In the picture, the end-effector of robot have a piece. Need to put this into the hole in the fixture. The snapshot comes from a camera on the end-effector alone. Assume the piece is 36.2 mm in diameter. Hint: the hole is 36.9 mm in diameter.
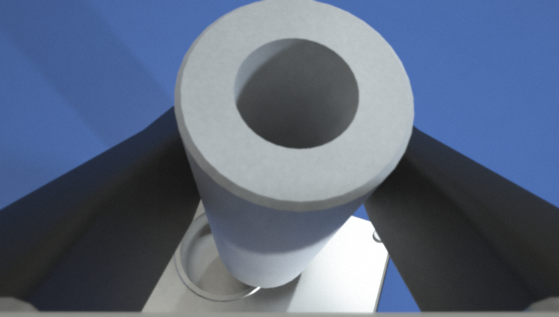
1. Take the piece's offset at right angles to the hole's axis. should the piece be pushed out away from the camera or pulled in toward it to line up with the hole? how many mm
pushed out away from the camera, 4.8 mm

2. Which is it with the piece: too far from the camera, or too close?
Too close to the camera, 4.8 mm.

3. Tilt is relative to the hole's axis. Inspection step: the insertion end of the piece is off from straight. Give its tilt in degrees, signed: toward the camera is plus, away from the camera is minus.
-9°

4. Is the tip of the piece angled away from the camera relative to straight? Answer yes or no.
yes

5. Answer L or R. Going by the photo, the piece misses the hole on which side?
R

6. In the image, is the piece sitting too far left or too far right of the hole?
Right

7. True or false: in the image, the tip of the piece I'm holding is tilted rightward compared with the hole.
False

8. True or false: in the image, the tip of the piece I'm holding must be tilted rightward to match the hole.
True
